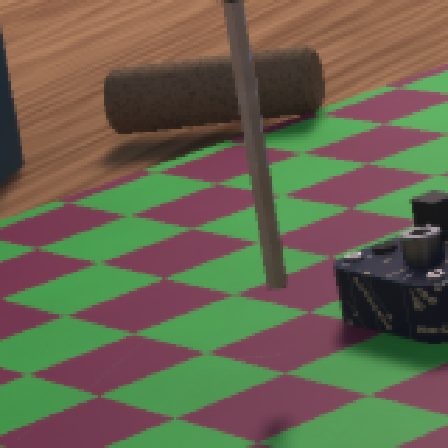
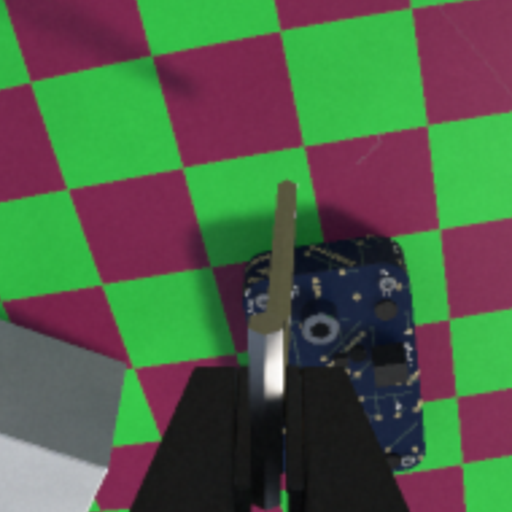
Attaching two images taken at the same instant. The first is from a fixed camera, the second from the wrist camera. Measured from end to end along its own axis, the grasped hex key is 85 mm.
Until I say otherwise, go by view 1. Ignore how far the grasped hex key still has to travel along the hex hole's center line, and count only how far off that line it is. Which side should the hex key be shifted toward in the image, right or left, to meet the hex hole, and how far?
Right, 31.9 mm

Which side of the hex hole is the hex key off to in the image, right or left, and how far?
Left, 31.9 mm

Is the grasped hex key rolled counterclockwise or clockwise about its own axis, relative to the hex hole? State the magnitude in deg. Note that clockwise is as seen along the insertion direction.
Can't tell exactly from this view: probably between 25° clockwise and 9° counterclockwise. A closer look or another angle would help.

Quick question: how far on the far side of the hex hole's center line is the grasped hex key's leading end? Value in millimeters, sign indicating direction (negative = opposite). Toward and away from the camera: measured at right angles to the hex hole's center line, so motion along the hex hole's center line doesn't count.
-23.4

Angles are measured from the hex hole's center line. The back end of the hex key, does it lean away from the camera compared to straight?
No
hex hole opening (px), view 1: (420, 232)
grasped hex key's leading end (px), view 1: (277, 287)
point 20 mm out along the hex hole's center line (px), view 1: (404, 141)
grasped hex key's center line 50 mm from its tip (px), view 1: (241, 54)
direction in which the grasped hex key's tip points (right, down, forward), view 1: [0.15, 0.99, 0.06]
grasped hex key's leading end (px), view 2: (287, 188)
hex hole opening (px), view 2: (320, 330)
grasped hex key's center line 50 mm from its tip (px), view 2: (277, 337)
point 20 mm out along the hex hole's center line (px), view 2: (324, 387)
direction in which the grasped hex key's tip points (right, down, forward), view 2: [0.05, -0.55, 0.84]
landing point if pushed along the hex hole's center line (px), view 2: (287, 187)
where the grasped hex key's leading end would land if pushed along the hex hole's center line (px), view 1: (277, 288)
